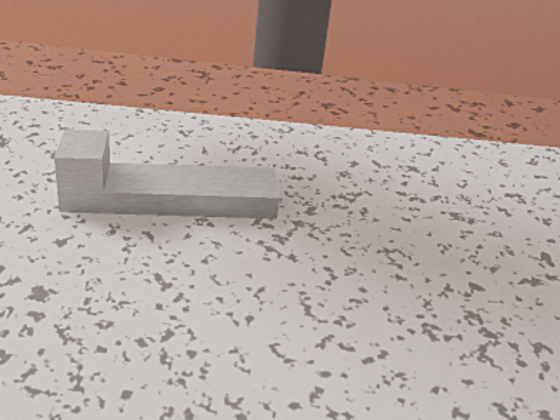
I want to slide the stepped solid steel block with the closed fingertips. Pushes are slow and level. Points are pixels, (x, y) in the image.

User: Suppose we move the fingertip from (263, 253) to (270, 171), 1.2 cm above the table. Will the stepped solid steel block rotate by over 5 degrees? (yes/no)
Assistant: yes

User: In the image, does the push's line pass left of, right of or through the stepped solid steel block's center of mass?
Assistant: Right of it

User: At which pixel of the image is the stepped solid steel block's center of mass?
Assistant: (149, 182)
